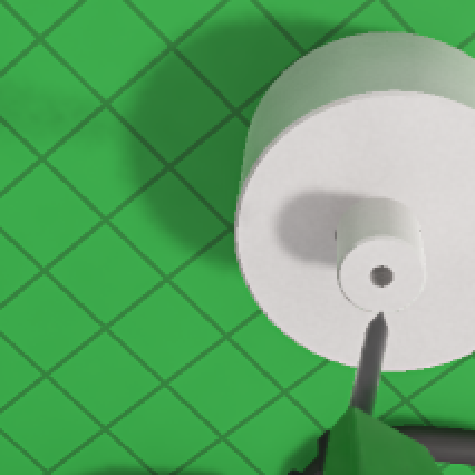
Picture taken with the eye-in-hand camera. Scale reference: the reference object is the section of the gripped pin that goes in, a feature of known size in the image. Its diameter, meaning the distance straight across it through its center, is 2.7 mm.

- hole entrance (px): [381, 276]
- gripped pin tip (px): [381, 312]
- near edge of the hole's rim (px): [380, 265]
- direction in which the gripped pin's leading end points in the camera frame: [0.21, -0.32, 0.92]
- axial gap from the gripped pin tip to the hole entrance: 10 mm
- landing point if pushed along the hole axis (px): [378, 269]
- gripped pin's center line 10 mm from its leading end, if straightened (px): [385, 362]
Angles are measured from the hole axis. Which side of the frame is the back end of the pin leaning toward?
Left
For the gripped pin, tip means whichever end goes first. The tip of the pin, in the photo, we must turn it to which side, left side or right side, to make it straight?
left
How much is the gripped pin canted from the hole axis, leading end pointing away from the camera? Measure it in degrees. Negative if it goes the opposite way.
2
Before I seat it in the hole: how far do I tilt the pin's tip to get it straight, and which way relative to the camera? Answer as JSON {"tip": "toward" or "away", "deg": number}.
{"tip": "toward", "deg": 2}
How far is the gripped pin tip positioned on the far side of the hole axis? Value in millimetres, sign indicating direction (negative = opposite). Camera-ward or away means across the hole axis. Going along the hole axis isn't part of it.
-1
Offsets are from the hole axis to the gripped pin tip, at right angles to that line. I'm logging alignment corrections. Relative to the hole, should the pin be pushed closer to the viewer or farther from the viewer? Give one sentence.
It should be pushed farther from the viewer.
